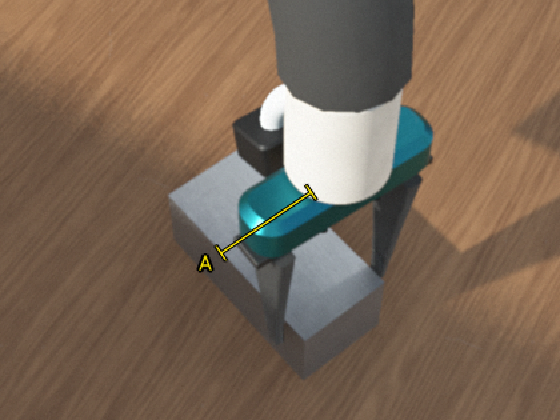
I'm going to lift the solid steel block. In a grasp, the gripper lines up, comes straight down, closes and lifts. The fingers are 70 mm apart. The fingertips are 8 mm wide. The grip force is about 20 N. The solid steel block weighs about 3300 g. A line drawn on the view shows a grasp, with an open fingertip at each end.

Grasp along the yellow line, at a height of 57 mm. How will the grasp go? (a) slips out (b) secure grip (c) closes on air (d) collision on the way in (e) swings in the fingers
c
